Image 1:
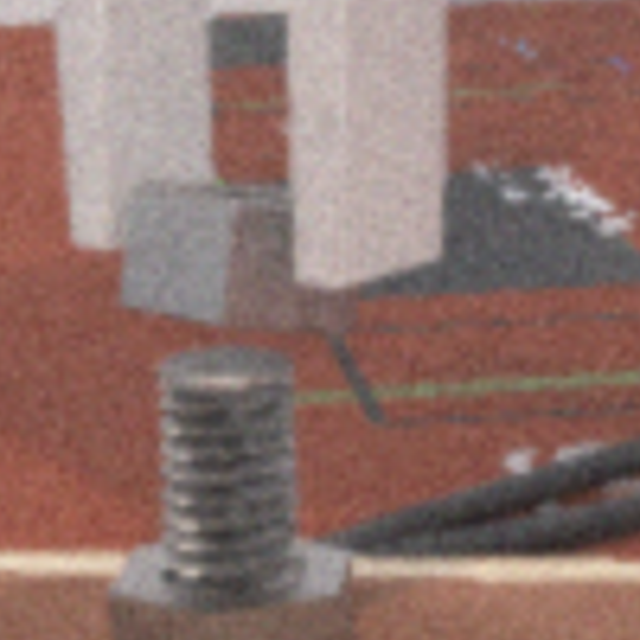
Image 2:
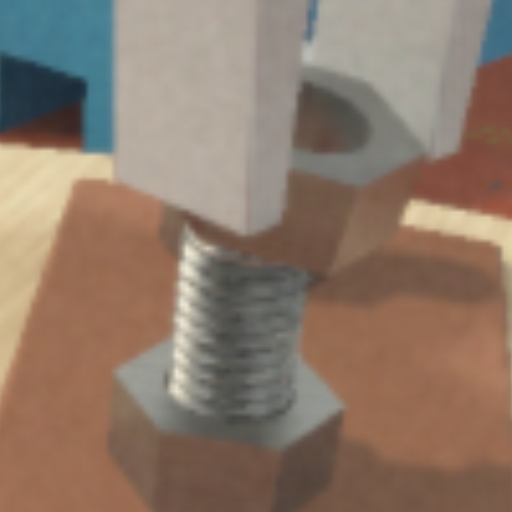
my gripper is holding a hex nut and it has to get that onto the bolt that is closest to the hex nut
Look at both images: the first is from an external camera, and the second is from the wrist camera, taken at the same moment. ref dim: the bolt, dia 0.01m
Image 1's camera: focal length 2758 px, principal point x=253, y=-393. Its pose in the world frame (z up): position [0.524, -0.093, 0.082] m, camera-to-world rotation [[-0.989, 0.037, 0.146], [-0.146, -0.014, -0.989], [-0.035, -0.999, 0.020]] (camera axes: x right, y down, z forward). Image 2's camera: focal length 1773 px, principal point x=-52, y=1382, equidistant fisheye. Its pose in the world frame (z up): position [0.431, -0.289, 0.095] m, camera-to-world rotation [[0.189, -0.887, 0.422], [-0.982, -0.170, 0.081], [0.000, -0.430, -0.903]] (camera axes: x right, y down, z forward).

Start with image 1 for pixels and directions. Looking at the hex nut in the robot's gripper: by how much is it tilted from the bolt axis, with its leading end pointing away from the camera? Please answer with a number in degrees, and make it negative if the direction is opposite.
-7

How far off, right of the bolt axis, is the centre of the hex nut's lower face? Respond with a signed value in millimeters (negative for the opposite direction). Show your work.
Leading end at x=240, y=315, bolt at x=225, y=362
Gap along the axis ≈ 3.0 mm
Pushed straight on, it lands at x=241, y=357
Its miss has a component of 16.5 px right
Scale that way ≈ 14.0 px/mm
Offset = 16.5 / 14.0 = 1.2 mm
Answer: 1.2

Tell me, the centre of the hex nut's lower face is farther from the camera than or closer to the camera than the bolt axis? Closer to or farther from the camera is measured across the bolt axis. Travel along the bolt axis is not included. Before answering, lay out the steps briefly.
Image 1: leading end at x=240, y=315, bolt at x=225, y=362
Image 2: leading end at x=271, y=204, bolt at x=249, y=230
Let g be the gap along the axis, d the offset away from image 1's camera, and s the offset to the right in image 1
s ≈ 1.2 mm
In image 1 it looks 3.2 mm out along the axis: 0.97 g + 0.24 d = 3.2
In image 2 it looks 1.4 mm across the axis (right is positive): 0.99 d + 0.15 s = 1.4
Solving: g = 3.0 mm, d = 1.2 mm
Answer: Farther

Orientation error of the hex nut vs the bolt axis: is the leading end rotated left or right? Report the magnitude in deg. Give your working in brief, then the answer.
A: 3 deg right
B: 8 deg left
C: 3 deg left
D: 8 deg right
Leading end at x=240, y=315
10 mm back along its center line: x=255, y=174
If it were straight, that would be at x=235, y=175
The difference has a component of 19.8 px right
At about 13.9 px/mm, that's 19.8 / 13.9 = 1.4 mm
Its tail end leans asin(1.4 / 10) = 8° that way, so its leading end points left
Answer: B
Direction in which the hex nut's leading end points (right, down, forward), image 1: [-0.11, 0.99, -0.14]
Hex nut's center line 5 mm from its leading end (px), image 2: x=288, y=151
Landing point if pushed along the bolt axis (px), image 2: x=267, y=238

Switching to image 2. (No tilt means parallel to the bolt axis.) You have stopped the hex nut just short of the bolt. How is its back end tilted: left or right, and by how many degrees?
Right, 8°

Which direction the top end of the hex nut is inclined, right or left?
It is inclined to the right.
